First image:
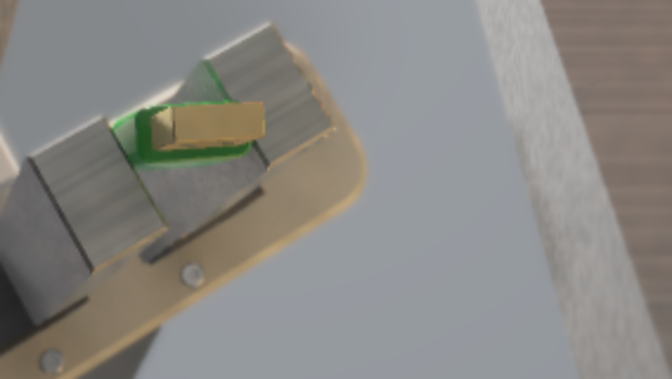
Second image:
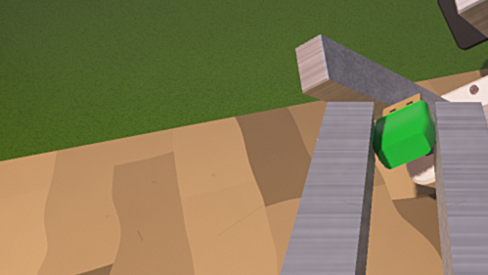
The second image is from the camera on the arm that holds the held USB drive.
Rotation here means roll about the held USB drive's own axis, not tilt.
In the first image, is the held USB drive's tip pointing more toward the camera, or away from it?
toward

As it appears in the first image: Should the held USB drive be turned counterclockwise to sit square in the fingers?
yes

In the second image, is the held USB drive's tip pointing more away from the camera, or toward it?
away

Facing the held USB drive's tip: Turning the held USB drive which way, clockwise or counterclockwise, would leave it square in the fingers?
counterclockwise

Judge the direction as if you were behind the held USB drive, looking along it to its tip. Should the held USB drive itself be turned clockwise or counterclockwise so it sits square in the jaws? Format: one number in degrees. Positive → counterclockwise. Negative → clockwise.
-25
